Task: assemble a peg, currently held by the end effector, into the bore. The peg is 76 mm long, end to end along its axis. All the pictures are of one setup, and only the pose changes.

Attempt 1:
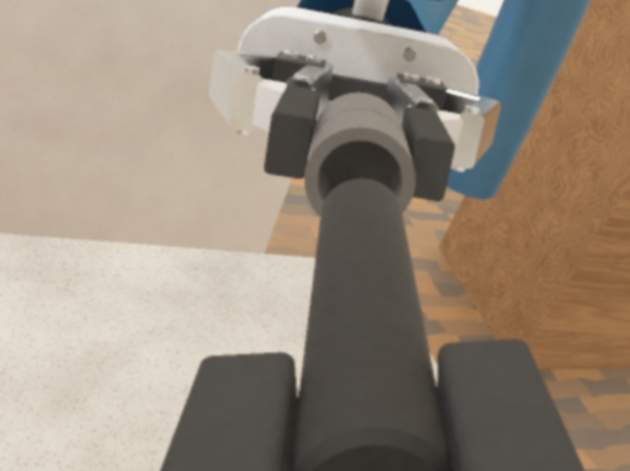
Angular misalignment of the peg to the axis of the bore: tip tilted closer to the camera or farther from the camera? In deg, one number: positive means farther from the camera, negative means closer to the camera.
0
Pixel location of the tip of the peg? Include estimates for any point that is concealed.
(361, 215)
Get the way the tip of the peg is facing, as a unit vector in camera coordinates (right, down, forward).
[-0.08, -0.30, 0.95]

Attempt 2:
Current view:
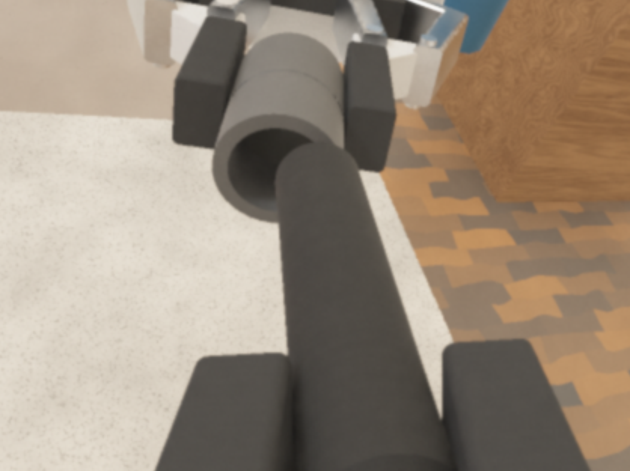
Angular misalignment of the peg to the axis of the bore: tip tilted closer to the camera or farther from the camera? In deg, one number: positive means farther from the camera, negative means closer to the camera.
8
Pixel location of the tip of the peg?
(317, 178)
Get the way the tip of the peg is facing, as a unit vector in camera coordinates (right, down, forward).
[-0.20, -0.43, 0.88]

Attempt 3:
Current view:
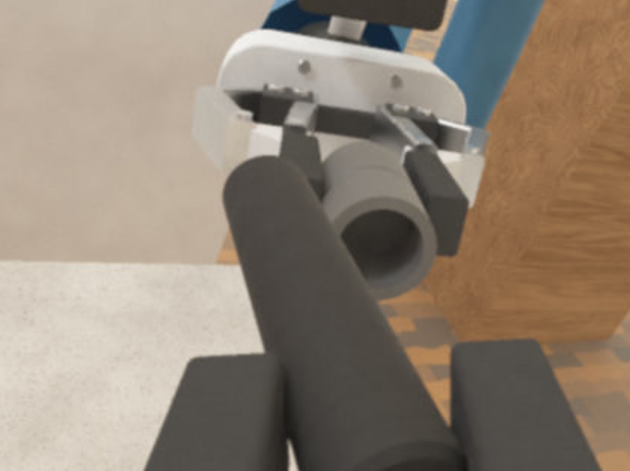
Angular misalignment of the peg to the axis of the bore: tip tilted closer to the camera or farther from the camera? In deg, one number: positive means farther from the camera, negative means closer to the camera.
-5
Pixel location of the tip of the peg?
(265, 192)
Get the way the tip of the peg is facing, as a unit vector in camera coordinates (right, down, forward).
[-0.35, -0.39, 0.85]

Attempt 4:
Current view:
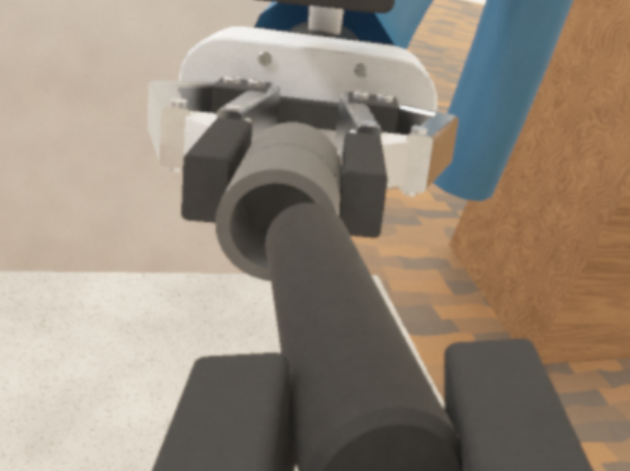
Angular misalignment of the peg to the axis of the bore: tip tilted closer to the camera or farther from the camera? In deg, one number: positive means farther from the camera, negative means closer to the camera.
7
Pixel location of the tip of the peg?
(306, 240)
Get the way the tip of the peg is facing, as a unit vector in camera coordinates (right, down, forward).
[-0.24, -0.22, 0.95]
